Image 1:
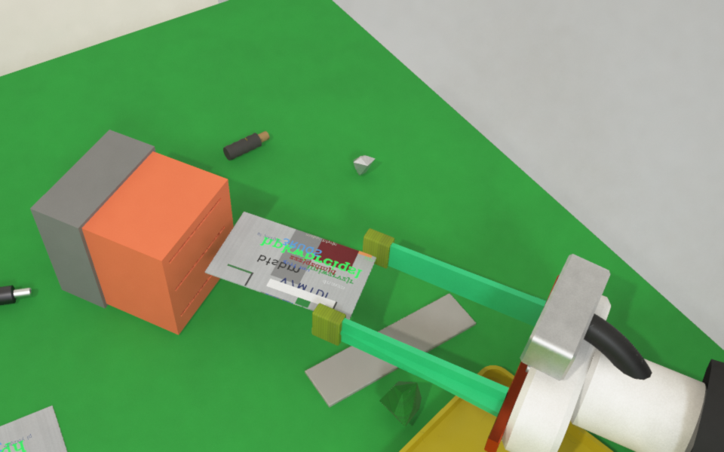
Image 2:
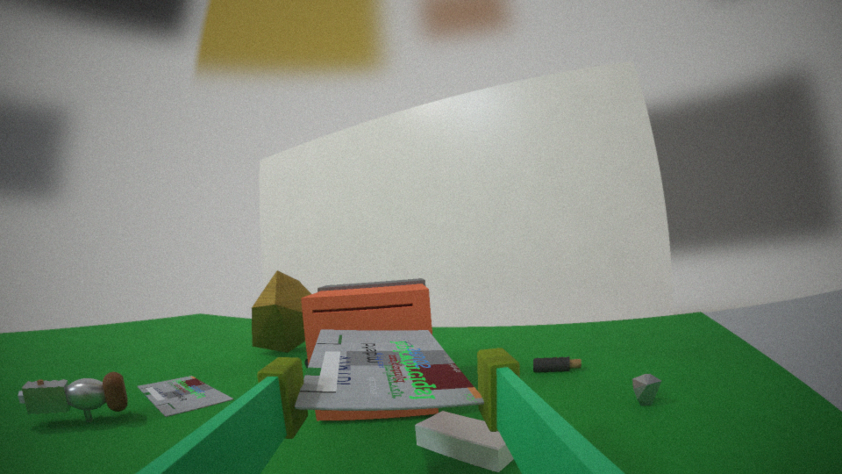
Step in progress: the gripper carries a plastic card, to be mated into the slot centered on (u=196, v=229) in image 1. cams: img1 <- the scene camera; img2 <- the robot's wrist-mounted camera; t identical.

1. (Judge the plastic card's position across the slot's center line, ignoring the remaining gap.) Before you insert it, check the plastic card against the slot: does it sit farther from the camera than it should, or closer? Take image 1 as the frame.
Farther

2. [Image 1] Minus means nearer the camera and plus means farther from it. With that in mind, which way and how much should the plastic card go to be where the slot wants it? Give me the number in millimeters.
-12 mm

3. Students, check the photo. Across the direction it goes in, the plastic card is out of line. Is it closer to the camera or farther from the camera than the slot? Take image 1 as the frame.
Farther

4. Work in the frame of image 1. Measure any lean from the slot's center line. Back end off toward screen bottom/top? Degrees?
Toward screen top, 2°

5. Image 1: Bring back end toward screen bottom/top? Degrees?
Toward screen bottom, 2°

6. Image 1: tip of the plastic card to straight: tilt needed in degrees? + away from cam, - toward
+7°

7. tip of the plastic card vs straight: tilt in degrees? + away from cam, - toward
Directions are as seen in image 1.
-7°
